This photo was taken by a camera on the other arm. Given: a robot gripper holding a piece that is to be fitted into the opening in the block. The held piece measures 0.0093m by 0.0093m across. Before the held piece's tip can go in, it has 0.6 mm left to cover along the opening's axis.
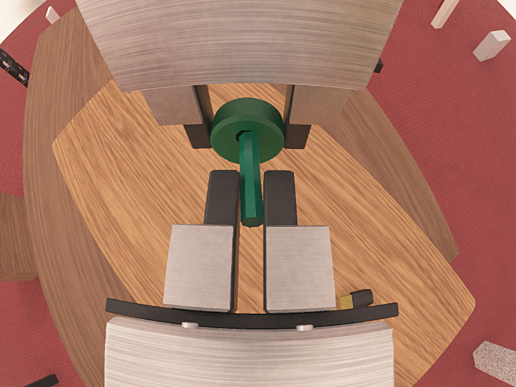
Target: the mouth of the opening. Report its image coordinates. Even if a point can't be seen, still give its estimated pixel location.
(246, 137)
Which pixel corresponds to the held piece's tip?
(248, 138)
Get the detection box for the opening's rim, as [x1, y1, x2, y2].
[235, 130, 256, 144]
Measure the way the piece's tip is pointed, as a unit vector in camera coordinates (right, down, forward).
[-0.07, -0.83, 0.55]
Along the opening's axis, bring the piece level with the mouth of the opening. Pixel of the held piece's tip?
(248, 137)
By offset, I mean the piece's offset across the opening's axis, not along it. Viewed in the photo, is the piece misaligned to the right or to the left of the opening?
Right
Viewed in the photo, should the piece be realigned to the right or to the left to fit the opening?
Left
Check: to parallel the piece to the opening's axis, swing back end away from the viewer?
Yes
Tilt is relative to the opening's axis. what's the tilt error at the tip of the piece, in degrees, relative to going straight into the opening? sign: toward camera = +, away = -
-4°
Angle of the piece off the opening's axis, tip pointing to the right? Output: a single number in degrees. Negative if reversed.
-4
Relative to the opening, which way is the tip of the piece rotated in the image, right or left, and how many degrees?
Left, 4 degrees
